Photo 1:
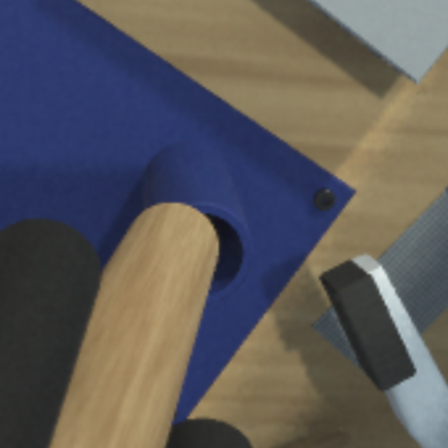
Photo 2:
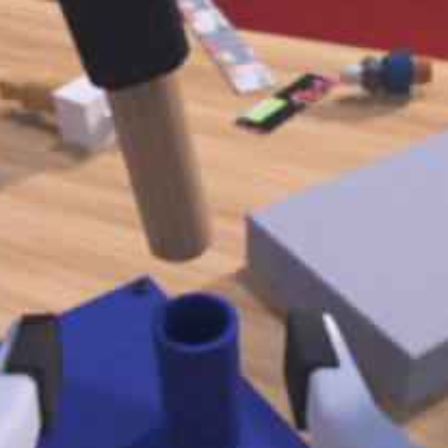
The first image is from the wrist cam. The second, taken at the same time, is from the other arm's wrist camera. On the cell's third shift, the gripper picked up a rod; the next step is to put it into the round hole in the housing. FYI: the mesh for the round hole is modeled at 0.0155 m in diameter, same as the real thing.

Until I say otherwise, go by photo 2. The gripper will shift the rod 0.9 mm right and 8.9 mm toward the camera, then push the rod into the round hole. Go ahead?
No. Tilt the rod's back end 8.0° right and 7.4° toward the camera, pivoting on its tip. Then make that move, and push it straight in.
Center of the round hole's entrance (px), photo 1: (198, 255)
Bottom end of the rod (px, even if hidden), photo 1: (174, 243)
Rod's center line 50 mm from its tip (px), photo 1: (102, 406)
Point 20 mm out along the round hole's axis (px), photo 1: (207, 307)
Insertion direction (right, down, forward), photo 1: [-0.14, -0.20, 0.97]
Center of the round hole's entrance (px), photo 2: (194, 320)
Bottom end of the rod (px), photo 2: (184, 249)
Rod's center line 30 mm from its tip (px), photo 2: (150, 121)
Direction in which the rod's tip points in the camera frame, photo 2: [0.20, 0.82, 0.54]
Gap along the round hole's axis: 12.9 mm
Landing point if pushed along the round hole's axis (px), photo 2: (188, 293)
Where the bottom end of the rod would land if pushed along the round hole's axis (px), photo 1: (171, 214)
